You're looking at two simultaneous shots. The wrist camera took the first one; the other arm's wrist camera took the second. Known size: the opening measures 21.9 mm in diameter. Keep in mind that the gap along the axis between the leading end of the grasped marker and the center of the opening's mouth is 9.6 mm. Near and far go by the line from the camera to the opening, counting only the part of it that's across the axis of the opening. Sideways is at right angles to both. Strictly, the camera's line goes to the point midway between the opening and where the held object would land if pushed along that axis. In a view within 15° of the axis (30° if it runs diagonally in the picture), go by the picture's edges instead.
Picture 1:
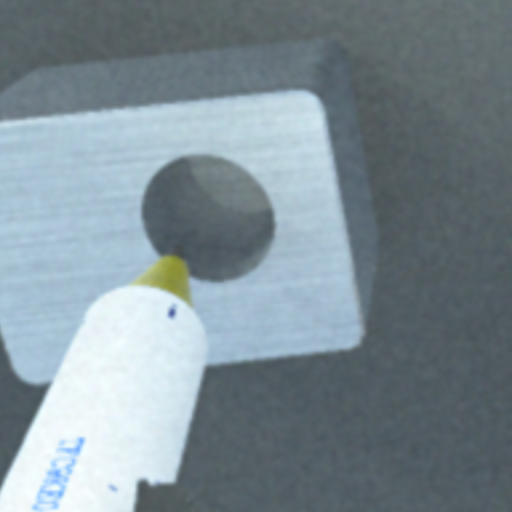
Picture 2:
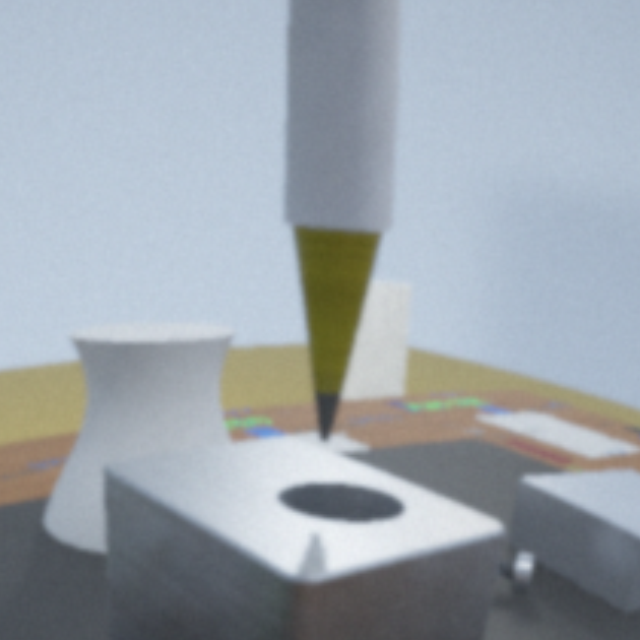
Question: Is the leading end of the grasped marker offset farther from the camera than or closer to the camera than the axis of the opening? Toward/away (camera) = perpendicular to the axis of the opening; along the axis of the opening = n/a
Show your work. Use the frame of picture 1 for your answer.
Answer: Picture 1: leading end at [178, 250], opening at [208, 219]
Picture 2: leading end at [324, 441], opening at [341, 500]
Let g be the gap along the axis, d the offset away from picture 1's camera, and s the offset to the right in picture 1
s ≈ -1.6 mm
In picture 1 it looks 6.7 mm out along the axis: 0.35 g + 0.94 d + 0.01 s = 6.7
In picture 2 it looks 9.6 mm out along the axis: 0.95 g - 0.01 d - 0.31 s = 9.6
Solving: g = 9.6 mm, d = 3.6 mm
Answer: Farther
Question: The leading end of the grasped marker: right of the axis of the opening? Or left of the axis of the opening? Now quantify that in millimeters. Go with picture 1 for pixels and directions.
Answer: Left, 1.6 mm
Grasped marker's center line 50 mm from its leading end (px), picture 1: [127, 391]
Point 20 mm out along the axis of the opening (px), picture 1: [185, 259]
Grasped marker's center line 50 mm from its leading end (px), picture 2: [341, 134]
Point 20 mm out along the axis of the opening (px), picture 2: [350, 383]
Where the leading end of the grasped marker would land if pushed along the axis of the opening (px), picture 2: [320, 495]
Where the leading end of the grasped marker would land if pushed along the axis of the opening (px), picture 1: [190, 231]
